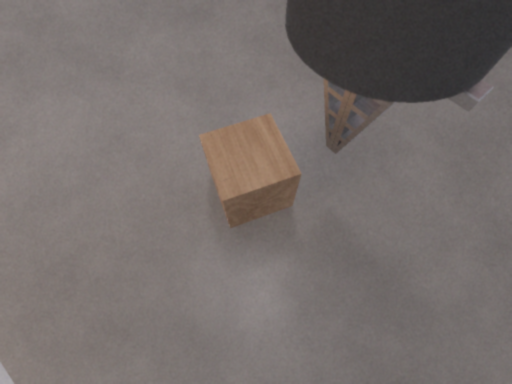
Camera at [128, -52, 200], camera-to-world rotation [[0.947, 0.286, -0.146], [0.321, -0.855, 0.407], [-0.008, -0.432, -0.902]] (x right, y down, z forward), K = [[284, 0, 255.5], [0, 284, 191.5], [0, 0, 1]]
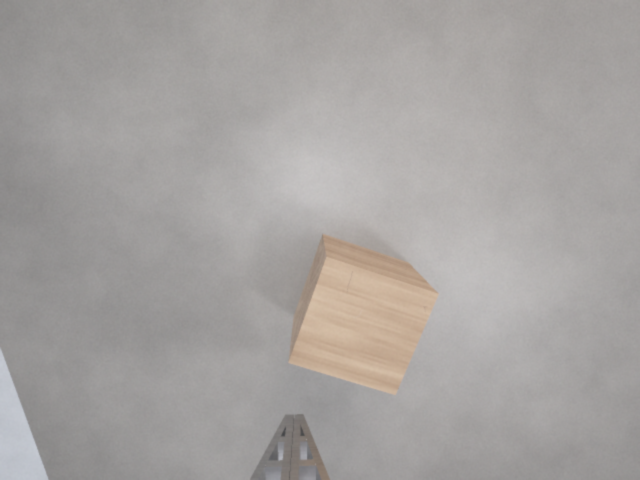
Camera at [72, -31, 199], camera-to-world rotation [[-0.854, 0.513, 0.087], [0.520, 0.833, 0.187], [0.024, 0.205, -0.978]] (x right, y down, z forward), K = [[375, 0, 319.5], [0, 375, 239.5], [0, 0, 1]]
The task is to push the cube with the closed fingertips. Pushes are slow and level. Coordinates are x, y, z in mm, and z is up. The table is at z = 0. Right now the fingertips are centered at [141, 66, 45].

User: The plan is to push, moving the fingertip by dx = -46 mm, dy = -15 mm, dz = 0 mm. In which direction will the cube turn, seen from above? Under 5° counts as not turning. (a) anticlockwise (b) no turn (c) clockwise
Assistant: a
